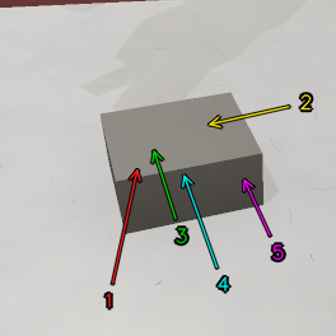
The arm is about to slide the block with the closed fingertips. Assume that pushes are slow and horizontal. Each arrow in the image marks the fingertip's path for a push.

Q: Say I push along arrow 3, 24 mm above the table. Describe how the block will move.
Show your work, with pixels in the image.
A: The push goes from [175, 219] to [154, 151].
In the image, it goes mostly up.
The center of mass is at [181, 159]. Projected to the push's height, it's at [179, 144].
The push's line passes left of the center of mass.
Pushing up, left of the center of mass, turns it clockwise.
Answer: It slides, and turns clockwise by about 30° (seen from above).
